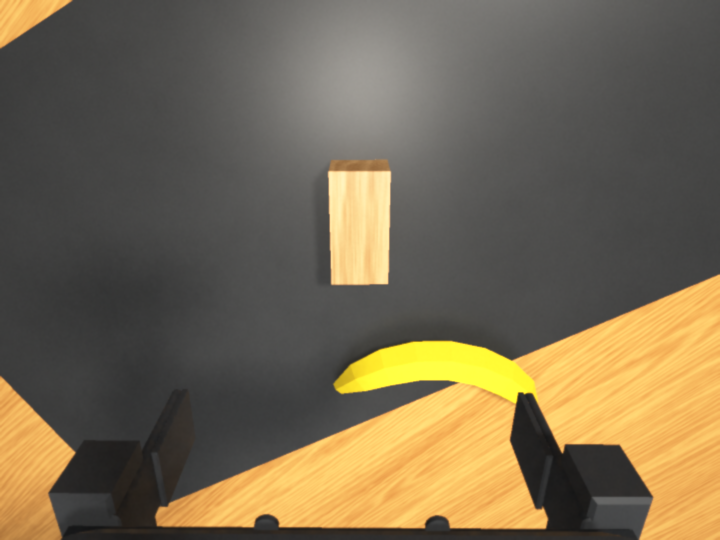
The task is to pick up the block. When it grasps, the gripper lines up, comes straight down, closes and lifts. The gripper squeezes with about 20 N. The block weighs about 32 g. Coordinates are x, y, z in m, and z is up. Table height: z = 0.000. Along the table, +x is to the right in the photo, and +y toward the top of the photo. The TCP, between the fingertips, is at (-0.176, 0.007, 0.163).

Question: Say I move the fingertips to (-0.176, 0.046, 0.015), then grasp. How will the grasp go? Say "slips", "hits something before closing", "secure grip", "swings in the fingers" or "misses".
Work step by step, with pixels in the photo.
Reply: Open fingertips: (265, 167) and (445, 170)
Their height above the table: 0.015 m
Way in: clear.
The fingers overlap it by 0.013 m from their tips.
Width at the pads: 0.031 m
Once gripped, the pads press on it head-on.
Weight: about 32 g
Center of mass: (359, 222), 0.028 m horizontally from the middle of where it's gripped
The pads can hold that.
Answer: secure grip

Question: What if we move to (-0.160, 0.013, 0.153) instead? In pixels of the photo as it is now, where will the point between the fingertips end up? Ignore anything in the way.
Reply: (407, 377)
